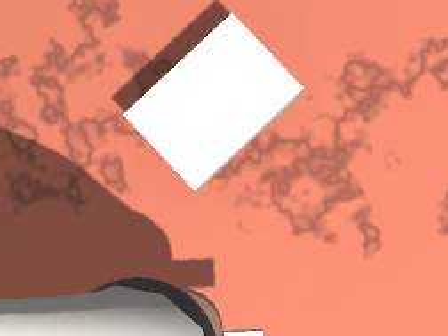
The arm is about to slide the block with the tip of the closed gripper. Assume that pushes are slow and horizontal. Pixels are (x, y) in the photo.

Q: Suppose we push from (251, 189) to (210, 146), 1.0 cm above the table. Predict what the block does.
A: It slides, and turns clockwise by about 20° (seen from above).
